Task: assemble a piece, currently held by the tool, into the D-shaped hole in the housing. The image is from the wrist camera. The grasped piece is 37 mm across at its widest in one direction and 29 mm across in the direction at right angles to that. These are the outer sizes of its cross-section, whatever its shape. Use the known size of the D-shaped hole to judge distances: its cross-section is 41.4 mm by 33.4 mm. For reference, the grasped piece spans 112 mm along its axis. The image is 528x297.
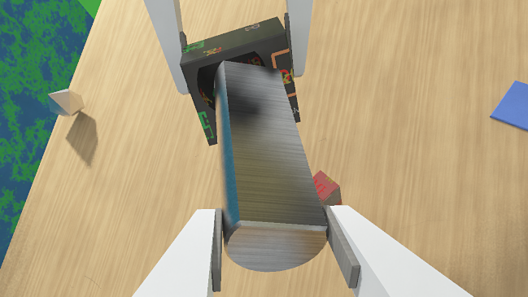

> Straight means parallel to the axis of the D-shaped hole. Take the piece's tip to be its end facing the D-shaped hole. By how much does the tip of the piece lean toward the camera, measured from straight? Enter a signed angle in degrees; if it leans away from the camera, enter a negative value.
9°
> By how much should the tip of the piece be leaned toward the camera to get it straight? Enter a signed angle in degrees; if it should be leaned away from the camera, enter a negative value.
-9°
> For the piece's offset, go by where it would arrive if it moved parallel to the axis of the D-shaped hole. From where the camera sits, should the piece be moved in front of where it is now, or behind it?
behind
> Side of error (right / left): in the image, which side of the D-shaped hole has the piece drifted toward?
Right
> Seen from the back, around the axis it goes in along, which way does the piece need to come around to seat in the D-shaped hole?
Counterclockwise
